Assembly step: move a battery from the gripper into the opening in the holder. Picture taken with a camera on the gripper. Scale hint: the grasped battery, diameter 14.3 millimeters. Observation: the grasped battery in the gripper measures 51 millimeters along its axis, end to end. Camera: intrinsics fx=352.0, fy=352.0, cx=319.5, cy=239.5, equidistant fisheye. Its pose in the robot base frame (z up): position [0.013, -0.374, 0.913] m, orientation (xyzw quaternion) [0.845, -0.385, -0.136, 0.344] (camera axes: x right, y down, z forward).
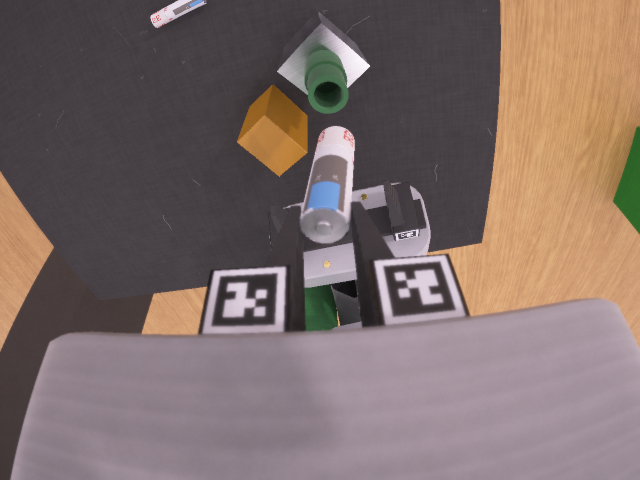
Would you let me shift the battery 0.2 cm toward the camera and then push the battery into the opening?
Not yet. That move goes the wrong way. Swing the battery's rear end 8 degrees right, pivoting on its tip. Shift the battery 0.2 cm away from the camera. Then slide it straight in.
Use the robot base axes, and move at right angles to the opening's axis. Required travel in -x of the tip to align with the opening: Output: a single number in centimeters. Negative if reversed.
+0.2
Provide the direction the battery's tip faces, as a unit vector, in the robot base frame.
[0.11, -0.09, -0.99]
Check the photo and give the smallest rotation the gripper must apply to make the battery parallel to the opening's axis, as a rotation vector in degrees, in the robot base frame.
[5, 6, 0]
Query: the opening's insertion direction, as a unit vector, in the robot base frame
[0.00, 0.00, -1.00]
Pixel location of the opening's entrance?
(328, 95)
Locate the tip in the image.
(336, 141)
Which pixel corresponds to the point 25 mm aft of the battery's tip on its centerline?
(331, 176)
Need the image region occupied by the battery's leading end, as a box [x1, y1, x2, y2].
[318, 125, 354, 157]
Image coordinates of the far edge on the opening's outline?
(330, 108)
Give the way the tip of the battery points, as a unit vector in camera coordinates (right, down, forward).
[0.11, -0.70, 0.71]
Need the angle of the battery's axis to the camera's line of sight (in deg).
28
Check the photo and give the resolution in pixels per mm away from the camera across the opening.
1.7
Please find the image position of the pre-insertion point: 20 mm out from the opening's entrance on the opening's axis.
(330, 108)
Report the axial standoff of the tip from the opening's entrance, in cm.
6.1
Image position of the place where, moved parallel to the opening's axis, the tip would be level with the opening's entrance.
(328, 91)
